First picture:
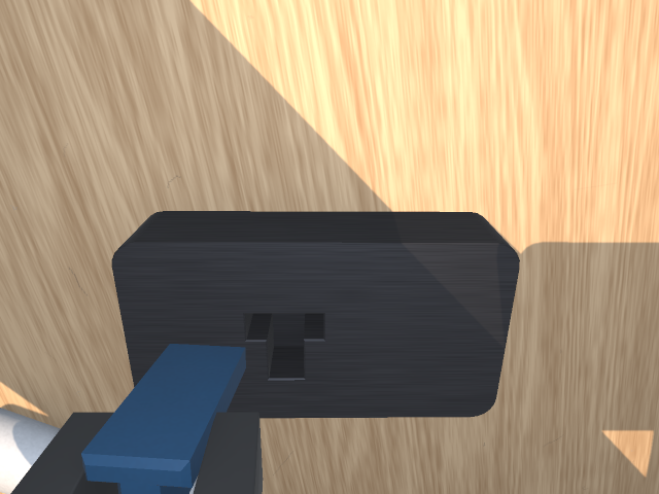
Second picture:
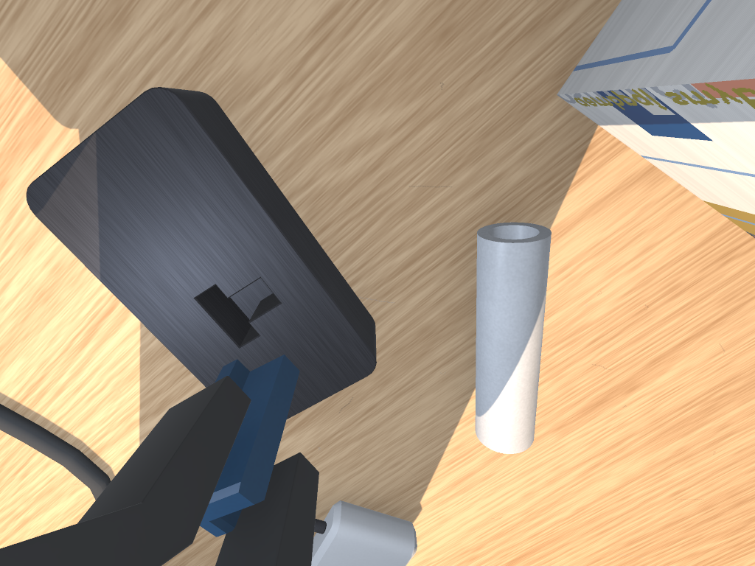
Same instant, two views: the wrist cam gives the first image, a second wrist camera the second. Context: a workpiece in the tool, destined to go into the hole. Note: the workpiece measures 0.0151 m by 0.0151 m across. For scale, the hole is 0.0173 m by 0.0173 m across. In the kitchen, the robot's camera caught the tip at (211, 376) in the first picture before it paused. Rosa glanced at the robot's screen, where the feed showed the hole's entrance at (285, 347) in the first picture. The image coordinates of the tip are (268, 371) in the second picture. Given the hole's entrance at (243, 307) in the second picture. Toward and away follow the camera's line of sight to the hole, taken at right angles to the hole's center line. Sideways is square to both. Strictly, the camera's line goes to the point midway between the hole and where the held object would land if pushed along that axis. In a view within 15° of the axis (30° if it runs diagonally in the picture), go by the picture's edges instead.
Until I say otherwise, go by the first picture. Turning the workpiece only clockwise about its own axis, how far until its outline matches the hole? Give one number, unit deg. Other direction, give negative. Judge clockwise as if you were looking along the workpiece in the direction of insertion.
0

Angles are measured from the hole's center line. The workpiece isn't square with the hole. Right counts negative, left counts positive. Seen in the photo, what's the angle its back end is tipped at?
6°

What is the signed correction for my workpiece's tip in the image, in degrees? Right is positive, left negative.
-6°

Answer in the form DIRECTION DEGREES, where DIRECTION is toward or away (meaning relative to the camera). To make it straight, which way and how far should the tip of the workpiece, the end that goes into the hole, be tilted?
toward 5

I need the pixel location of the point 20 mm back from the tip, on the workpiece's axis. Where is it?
(174, 441)

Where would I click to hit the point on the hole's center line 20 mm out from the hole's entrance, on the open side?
(278, 408)

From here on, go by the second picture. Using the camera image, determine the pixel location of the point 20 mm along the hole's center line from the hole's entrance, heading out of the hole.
(216, 350)

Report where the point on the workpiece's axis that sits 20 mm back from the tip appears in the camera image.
(243, 441)

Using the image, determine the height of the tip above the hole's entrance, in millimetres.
10.6

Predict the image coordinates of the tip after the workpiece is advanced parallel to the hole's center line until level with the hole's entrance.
(277, 348)

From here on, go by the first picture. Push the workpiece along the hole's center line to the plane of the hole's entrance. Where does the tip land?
(220, 346)
